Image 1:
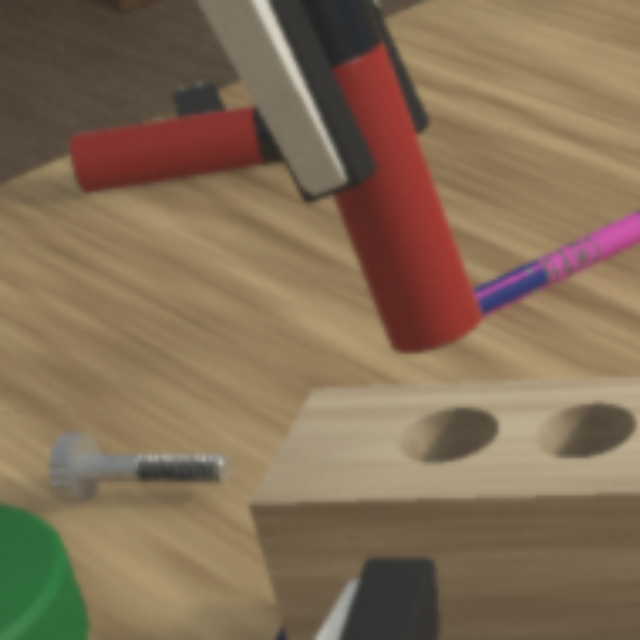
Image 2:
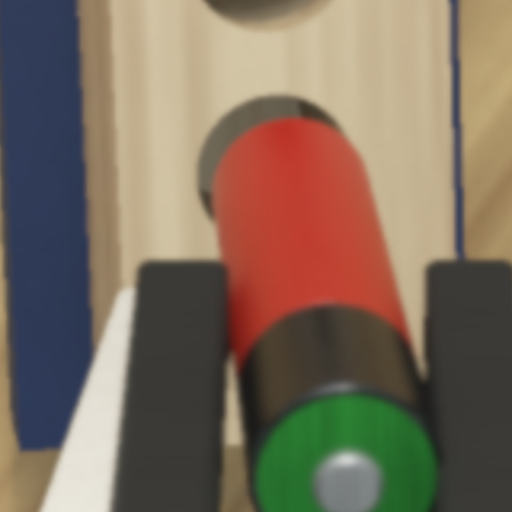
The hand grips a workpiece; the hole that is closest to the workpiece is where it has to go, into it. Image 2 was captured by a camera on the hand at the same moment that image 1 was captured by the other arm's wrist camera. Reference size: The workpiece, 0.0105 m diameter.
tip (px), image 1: (437, 333)
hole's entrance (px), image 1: (448, 435)
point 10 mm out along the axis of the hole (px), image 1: (430, 357)
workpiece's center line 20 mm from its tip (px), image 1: (374, 165)
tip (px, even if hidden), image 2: (291, 191)
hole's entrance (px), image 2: (276, 174)
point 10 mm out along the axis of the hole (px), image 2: (299, 199)
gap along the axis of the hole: 0.0125 m
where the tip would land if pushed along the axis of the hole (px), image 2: (262, 160)
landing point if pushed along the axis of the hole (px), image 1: (459, 430)
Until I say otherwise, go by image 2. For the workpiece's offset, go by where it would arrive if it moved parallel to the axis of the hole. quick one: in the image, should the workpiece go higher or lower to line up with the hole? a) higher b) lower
b
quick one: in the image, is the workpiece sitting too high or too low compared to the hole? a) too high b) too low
a
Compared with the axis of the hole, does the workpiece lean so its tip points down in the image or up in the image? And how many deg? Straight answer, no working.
10.0° up
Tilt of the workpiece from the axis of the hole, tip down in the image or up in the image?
up
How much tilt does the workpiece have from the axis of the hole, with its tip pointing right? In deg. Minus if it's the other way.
5.3
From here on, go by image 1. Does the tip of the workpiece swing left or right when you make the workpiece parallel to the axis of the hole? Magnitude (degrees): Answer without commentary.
7.2° left
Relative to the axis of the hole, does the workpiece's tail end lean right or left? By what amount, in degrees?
7.2° left
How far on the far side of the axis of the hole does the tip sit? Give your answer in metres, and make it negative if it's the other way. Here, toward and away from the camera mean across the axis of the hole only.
0.0005
